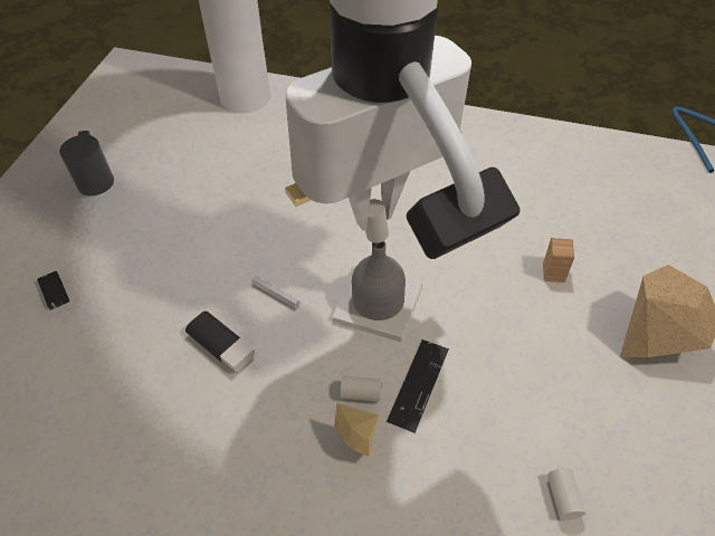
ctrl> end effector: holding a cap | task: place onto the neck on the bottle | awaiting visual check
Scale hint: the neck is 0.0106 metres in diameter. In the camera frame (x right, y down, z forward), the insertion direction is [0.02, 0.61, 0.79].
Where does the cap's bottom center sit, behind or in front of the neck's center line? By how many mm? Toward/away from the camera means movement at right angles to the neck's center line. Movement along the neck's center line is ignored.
1 mm behind

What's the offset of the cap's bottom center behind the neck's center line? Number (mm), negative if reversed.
1

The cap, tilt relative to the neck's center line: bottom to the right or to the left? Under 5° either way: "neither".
Right

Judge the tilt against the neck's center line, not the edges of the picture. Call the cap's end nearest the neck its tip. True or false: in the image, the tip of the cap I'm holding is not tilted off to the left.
True

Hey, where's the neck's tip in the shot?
x=378, y=244

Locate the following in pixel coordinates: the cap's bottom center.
x=377, y=234

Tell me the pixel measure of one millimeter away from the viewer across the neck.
1.0

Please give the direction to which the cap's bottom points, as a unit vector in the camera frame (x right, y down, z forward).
[0.14, 0.58, 0.80]

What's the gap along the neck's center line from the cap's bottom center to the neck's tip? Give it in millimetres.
10 mm

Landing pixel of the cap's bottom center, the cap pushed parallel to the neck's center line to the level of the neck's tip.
x=377, y=242

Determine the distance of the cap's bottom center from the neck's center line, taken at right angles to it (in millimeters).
2
